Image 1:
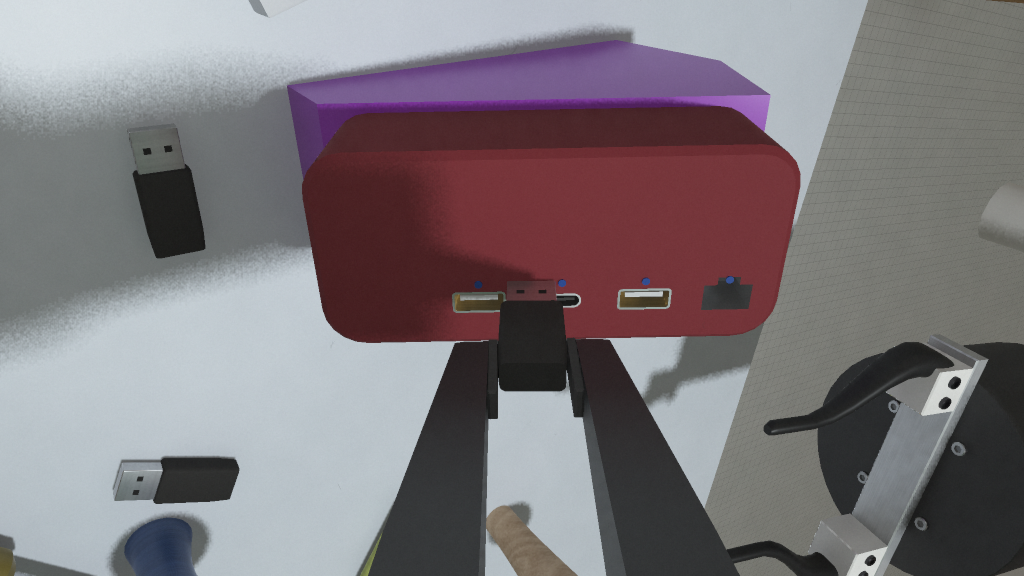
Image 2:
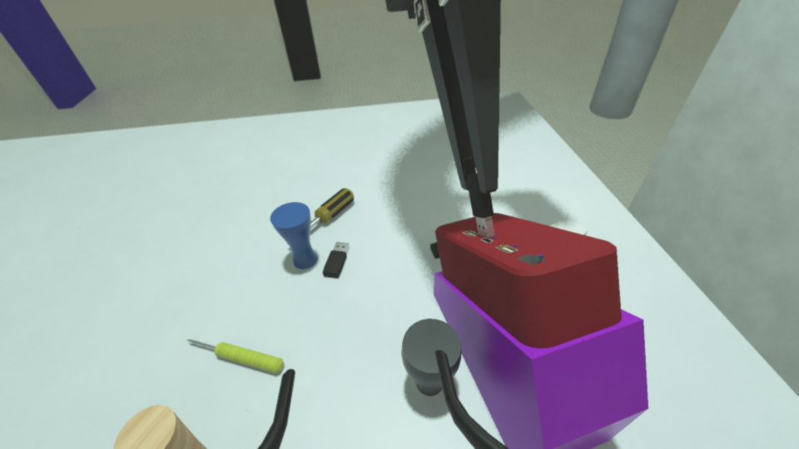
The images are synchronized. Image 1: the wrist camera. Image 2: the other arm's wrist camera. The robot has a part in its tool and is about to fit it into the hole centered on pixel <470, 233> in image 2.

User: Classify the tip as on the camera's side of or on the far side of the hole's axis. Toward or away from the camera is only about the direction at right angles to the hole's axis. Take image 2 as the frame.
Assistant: camera's side

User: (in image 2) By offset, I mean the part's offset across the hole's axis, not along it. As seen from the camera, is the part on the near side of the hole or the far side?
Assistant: near

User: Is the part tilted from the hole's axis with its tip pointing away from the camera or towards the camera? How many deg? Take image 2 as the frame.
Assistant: 1.6 degrees towards

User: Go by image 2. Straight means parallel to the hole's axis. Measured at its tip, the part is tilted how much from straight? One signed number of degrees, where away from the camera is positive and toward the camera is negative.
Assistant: -1.6°

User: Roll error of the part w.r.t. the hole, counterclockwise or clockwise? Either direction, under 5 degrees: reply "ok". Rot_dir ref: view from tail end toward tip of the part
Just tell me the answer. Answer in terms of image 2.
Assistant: ok
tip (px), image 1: [531, 288]
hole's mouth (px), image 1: [479, 302]
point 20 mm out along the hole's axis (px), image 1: [476, 347]
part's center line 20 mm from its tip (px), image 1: [531, 332]
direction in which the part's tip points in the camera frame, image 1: [0.02, -0.49, 0.87]
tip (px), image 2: [486, 235]
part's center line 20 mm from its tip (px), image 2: [481, 202]
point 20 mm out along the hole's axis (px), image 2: [465, 202]
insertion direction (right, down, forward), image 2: [0.20, 0.96, 0.21]
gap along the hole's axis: 0 mm
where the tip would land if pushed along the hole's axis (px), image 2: [486, 236]
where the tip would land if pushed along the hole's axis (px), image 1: [531, 287]

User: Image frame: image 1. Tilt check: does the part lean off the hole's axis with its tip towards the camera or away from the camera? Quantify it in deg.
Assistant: 0.1 degrees towards
